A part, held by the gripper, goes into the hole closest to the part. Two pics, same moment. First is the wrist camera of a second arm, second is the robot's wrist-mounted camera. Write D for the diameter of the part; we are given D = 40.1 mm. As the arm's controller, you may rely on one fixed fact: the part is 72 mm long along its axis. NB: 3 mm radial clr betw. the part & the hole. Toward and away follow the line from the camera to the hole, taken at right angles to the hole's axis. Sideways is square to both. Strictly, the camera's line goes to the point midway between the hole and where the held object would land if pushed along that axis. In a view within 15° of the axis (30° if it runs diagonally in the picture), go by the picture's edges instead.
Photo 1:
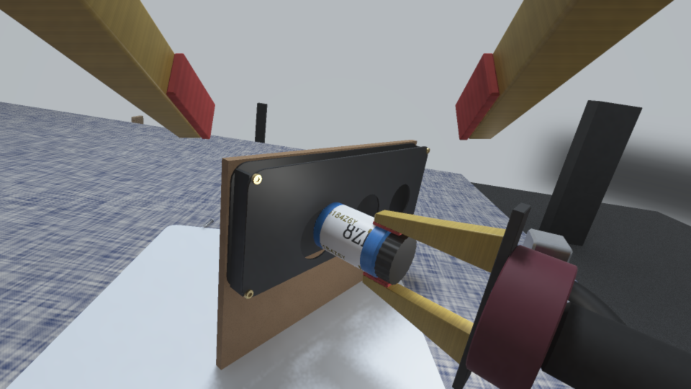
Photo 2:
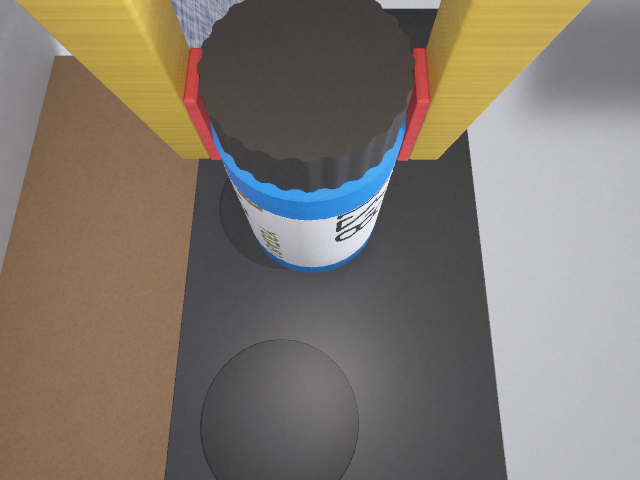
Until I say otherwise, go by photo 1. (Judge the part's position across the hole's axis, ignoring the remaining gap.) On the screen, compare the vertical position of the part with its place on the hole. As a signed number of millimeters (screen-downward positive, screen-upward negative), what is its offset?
-10.4 mm
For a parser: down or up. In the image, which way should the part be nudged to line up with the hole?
down
